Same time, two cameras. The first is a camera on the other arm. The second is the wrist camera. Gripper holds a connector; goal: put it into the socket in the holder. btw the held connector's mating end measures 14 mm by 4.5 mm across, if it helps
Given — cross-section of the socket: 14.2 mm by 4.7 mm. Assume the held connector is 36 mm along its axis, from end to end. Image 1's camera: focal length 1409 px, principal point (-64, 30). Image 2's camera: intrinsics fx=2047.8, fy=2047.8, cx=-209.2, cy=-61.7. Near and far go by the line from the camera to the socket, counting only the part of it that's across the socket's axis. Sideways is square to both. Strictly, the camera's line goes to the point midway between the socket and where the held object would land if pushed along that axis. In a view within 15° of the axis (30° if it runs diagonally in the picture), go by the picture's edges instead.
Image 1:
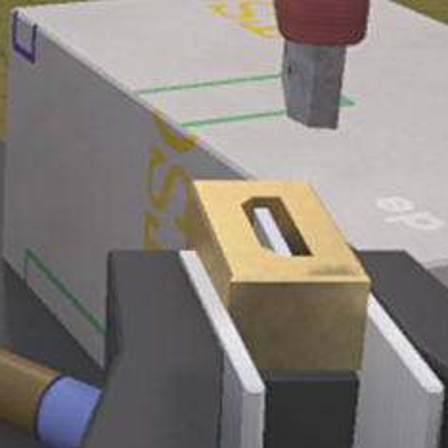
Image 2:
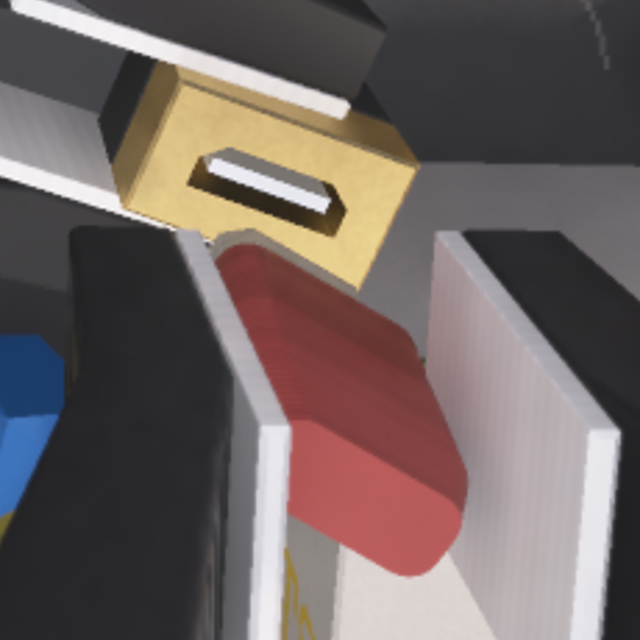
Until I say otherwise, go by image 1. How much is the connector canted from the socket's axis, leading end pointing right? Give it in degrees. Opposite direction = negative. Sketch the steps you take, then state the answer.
Leading end at (306, 99)
10 mm back along its center line: (316, 5)
If it were straight, that would be at (314, 2)
The difference has a component of 1.9 px right
At about 10.68 px/mm, that's 1.9 / 10.68 = 0.2 mm
Its tail end leans asin(0.2 / 10) = 1° that way, so its leading end points left
Final answer: -1

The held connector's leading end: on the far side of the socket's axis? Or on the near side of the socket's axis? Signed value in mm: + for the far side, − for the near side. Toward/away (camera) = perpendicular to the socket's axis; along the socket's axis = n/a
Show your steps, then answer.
Image 1: leading end at (306, 99), socket at (273, 224)
Image 2: leading end at (289, 277), socket at (270, 188)
Let g be the gap along the axis, d the offset away from image 1's camera, and s the offset to the right in image 1
s ≈ 2.3 mm
In image 1 it looks 12.7 mm out along the axis: 0.91 g + 0.42 d = 12.7
In image 2 it looks 7.2 mm out along the axis: 0.42 g + 0.8 d + 0.44 s = 7.2
Solving: g = 13.7 mm, d = 0.5 mm
Final answer: 0.5

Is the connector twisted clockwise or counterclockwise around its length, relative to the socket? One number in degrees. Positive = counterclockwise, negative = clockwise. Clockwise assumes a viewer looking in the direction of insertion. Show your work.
Across its leading end, its midline runs from (283, 97) to (330, 100)
Matched to the socket, that would run from (284, 99) to (329, 99)
So it's rolled about 9° clockwise
Final answer: -9

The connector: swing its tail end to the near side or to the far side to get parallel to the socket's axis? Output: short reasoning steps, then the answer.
Leading end at (306, 99)
10 mm back along its center line: (316, 5)
If it were straight, that would be at (314, 2)
The difference has a component of 2.0 px to the near side
At about 2.84 px/mm, that's 2.0 / 2.84 = 0.7 mm
Its tail end leans asin(0.7 / 10) = 4° that way, so its leading end points to the far side
Final answer: Far side
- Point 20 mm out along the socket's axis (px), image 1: (287, 38)
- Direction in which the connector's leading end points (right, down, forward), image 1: [0.00, 0.93, 0.37]
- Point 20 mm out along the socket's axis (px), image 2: (315, 286)
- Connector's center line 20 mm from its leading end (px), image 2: (321, 387)
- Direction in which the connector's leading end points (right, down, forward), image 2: [0.12, -0.24, 0.96]
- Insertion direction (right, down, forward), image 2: [0.05, -0.27, 0.96]
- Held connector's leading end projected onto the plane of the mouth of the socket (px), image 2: (260, 212)
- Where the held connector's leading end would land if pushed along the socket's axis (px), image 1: (296, 224)

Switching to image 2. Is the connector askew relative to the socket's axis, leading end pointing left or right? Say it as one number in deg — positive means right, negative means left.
3
